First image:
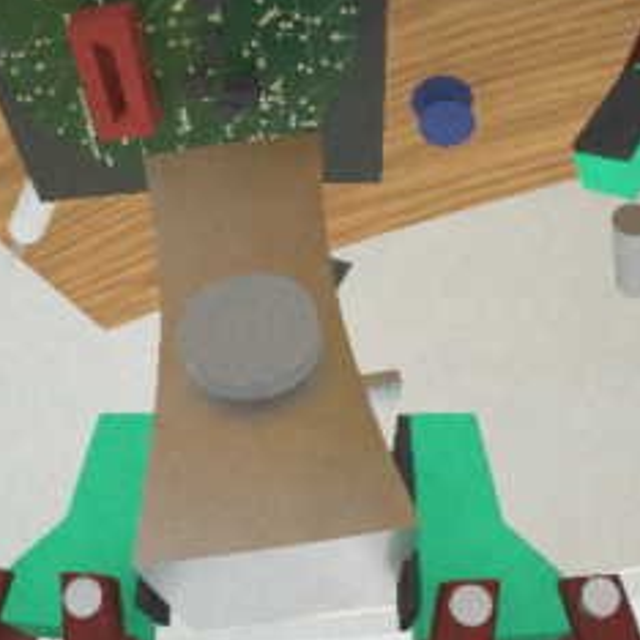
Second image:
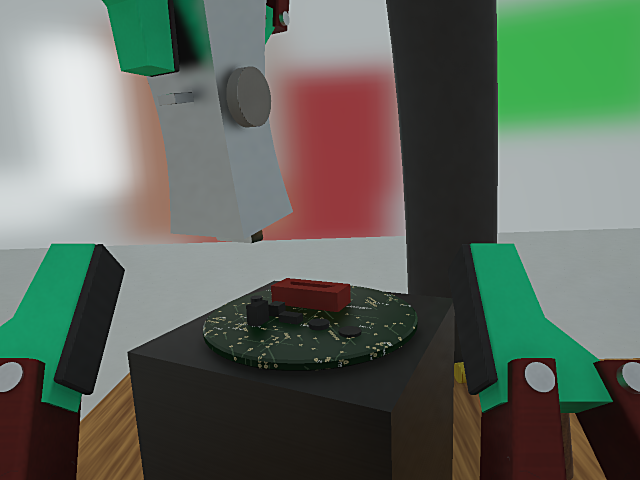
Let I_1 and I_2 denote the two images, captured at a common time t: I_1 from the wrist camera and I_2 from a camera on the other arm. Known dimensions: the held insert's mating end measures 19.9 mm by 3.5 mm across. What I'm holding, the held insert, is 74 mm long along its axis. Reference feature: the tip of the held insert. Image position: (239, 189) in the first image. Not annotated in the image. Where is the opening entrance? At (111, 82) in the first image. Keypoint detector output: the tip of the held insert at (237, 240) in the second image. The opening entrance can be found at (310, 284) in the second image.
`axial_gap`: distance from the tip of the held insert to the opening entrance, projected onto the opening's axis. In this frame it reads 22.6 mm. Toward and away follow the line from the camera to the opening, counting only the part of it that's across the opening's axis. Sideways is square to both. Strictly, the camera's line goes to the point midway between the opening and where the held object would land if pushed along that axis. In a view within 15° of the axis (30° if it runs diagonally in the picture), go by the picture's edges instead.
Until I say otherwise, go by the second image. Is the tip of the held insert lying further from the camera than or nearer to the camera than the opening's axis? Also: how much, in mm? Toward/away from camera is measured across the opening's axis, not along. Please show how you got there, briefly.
The second image: leading end at (237, 240), opening at (310, 284)
The first image: leading end at (239, 189), opening at (111, 82)
Let g be the gap along the axis, d the offset away from the second image's camera, and s the offset to the right in the second image
s ≈ -26.0 mm
In the second image it looks 16.7 mm out along the axis: 0.96 g + 0.28 d + 0.02 s = 16.7
In the first image it looks 7.8 mm out along the axis: 0.57 g + 0.77 d - 0.28 s = 7.8
Solving: g = 22.6 mm, d = -16.1 mm
Answer: nearer, 16.1 mm
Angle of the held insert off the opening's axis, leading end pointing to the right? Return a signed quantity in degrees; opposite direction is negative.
+4
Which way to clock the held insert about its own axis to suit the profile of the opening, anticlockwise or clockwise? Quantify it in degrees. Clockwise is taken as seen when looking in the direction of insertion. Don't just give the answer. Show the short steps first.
Across its leading end, its midline runs from (217, 238) to (258, 242)
Matched to the opening, that would run from (216, 238) to (258, 241)
So it's rolled about 1° clockwise
Answer: anticlockwise, 1°
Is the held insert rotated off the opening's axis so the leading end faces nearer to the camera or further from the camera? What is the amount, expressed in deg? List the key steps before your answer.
If it were straight, the held insert would be seen about 80° from end-on
It's seen about 72° from end-on
Its back end leans 80 - 72 = 8° nearer to the camera, so its leading end points further from the camera
Answer: further, 8°
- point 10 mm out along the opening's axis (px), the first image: (98, 108)
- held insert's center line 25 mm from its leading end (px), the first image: (249, 286)
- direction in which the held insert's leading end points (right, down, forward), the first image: [-0.16, -0.84, 0.52]
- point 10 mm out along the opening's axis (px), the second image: (309, 260)
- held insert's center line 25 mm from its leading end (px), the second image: (224, 168)
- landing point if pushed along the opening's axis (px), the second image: (242, 302)
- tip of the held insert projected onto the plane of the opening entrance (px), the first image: (251, 122)
